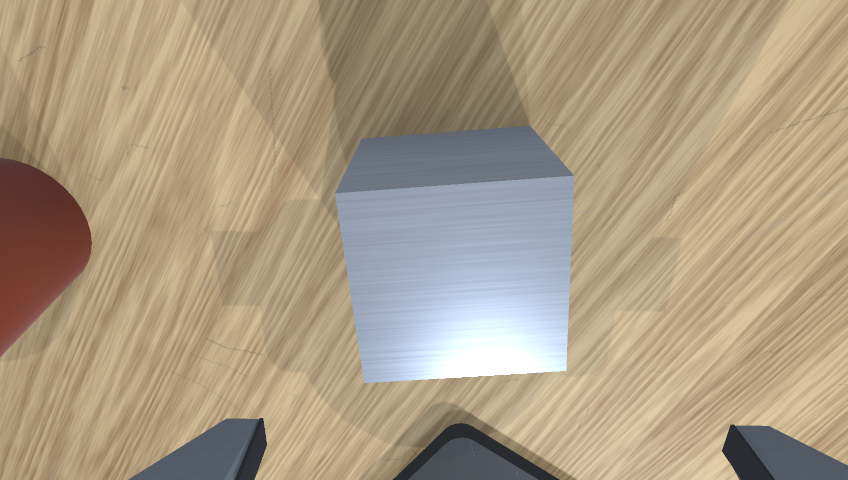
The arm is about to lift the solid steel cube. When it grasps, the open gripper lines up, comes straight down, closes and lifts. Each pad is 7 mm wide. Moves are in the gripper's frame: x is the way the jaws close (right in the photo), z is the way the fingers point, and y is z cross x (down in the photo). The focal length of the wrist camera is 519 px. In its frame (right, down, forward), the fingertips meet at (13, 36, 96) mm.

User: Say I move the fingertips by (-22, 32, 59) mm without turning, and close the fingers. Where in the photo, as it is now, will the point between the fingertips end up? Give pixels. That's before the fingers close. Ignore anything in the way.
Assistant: (394, 370)

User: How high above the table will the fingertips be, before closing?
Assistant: 58 mm

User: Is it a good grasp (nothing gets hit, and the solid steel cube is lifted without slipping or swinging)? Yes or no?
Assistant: No

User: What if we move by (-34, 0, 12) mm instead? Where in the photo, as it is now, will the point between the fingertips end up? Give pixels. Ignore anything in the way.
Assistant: (324, 388)

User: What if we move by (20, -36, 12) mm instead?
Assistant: (612, 232)
